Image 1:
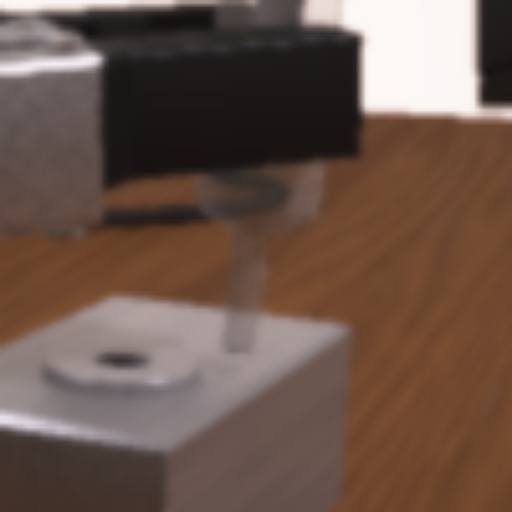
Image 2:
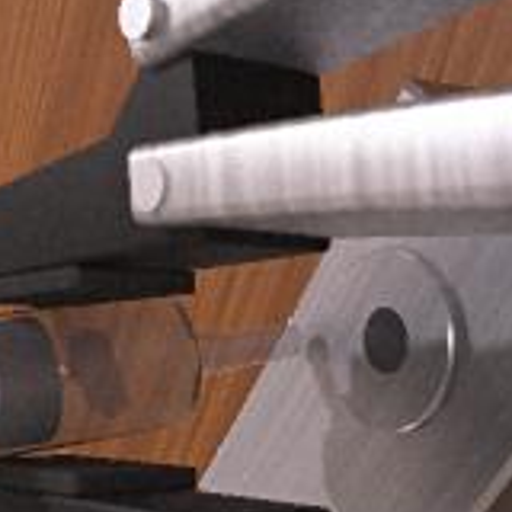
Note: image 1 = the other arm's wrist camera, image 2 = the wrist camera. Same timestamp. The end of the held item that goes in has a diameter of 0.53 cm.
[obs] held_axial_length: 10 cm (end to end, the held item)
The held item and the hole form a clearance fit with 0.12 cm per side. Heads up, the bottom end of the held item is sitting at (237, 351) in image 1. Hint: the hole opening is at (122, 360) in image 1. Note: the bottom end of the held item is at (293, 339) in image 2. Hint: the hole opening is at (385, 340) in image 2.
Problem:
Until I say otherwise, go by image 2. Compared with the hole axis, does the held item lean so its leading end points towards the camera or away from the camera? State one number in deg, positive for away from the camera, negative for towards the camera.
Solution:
-7
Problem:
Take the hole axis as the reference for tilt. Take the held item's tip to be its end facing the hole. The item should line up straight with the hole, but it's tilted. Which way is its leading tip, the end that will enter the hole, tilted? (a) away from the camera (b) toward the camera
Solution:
b
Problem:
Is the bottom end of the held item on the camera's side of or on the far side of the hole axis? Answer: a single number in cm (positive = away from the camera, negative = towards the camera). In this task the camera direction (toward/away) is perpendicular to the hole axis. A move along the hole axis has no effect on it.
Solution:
+1.64
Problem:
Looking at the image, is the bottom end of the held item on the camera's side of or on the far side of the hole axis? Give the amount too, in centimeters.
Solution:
Far side, 1.64 cm
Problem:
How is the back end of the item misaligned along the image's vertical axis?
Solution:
Tilted down
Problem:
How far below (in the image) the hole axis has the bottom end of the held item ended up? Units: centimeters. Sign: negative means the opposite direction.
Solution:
-0.05
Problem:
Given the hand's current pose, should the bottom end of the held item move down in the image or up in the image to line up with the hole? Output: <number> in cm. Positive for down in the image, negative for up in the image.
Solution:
+0.05
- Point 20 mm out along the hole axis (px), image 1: (126, 214)
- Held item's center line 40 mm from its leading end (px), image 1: (273, 57)
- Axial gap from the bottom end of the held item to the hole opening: 0.05 cm
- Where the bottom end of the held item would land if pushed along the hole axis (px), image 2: (296, 339)
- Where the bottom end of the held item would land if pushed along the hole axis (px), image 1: (237, 354)
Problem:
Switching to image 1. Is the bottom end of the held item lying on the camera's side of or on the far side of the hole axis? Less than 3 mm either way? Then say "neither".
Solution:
Far side
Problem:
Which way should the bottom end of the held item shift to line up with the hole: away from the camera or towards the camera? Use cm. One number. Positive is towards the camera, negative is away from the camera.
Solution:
+0.54
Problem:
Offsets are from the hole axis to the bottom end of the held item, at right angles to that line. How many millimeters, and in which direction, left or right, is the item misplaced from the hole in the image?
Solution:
15.5 mm, right
